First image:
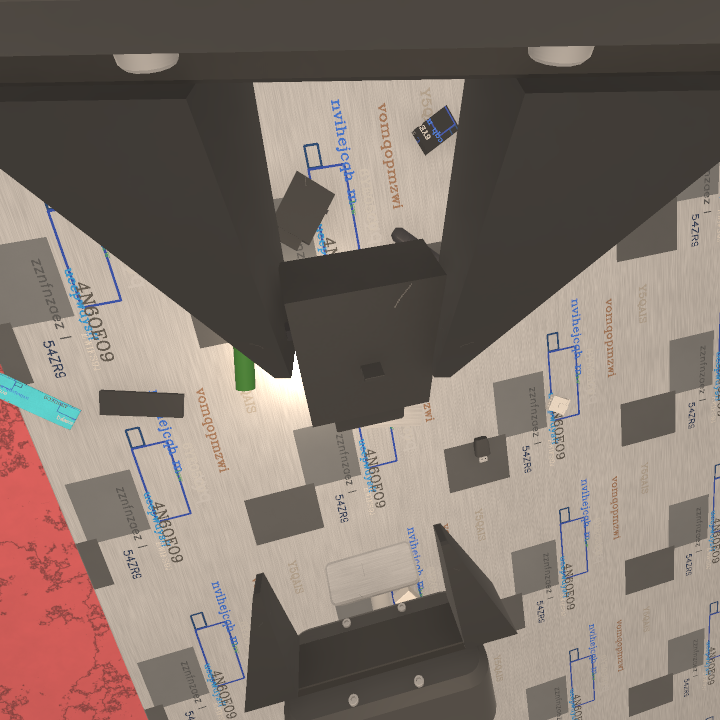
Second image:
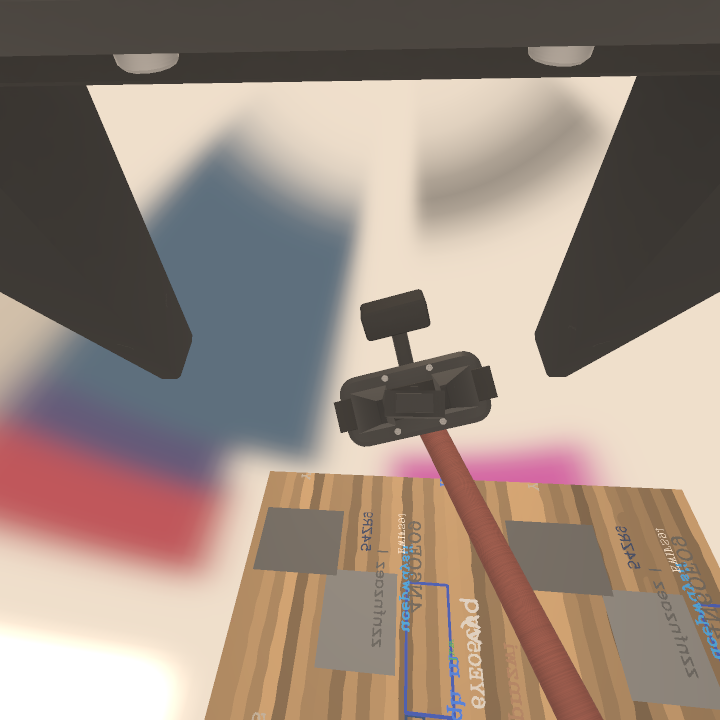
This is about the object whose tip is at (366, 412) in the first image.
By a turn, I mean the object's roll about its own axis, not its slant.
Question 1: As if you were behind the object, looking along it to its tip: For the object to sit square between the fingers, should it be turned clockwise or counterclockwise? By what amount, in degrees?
Clockwise, 14 degrees

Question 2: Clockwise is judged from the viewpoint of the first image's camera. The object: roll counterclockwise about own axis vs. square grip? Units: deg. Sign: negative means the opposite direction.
14

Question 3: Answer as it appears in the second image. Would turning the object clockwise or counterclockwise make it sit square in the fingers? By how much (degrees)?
Counterclockwise, 14 degrees
